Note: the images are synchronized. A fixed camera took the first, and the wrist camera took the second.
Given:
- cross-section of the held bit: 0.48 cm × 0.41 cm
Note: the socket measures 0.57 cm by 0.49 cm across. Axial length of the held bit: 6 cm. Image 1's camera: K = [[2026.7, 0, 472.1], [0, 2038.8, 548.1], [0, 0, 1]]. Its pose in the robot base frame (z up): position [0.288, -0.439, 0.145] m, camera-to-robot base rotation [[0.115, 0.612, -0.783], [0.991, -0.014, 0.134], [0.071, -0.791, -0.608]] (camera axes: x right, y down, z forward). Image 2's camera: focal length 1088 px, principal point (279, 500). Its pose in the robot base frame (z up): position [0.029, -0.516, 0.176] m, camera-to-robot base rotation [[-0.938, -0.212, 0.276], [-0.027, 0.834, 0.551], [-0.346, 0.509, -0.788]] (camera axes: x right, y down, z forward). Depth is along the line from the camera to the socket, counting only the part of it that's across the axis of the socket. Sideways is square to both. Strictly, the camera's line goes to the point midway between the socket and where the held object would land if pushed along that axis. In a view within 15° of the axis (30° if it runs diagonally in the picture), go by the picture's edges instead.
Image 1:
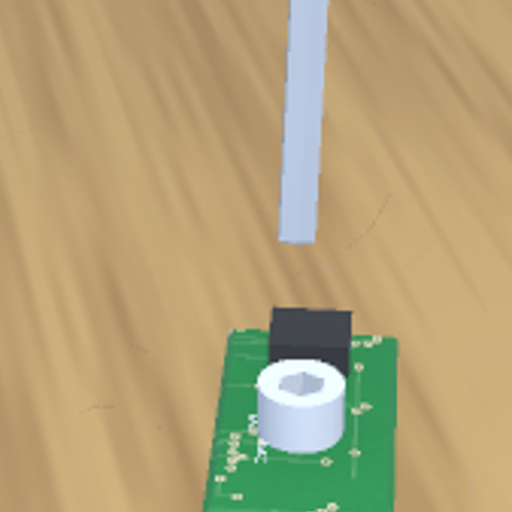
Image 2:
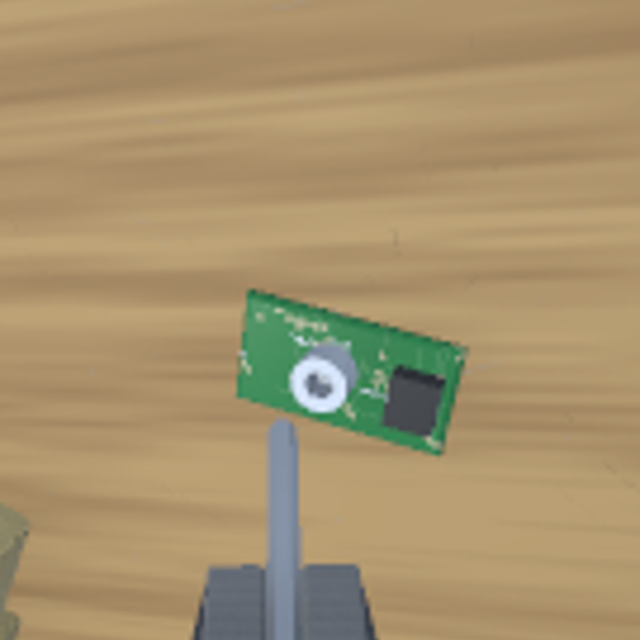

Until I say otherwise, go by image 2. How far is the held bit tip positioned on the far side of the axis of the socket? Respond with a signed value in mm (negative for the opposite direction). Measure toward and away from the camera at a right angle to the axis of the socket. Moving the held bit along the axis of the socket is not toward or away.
-1

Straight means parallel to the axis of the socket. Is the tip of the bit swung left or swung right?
It's swung left.

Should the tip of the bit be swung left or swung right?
It should be swung right.

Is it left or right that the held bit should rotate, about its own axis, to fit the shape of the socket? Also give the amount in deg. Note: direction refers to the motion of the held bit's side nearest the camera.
Unclear from this view: somewhere between 2° right and 29° right. A closer look or another angle would help.
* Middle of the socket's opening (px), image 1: (301, 382)
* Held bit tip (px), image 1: (296, 242)
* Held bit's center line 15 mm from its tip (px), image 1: (303, 109)
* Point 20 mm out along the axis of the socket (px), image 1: (304, 235)
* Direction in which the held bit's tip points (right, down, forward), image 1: [-0.08, 0.95, 0.29]
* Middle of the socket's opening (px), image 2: (318, 385)
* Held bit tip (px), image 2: (282, 430)
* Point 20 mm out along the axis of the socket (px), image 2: (279, 437)
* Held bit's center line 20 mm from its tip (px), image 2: (283, 502)
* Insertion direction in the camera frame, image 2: [0.35, -0.51, 0.79]
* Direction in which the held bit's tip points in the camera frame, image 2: [0.00, -0.59, 0.81]
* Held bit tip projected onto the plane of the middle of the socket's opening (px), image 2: (319, 381)
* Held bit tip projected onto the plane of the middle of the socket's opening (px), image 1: (293, 381)

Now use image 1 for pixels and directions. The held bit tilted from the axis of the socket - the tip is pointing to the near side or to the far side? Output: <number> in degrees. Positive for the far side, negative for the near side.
-21

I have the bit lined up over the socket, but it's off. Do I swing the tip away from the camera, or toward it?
Away from the camera.
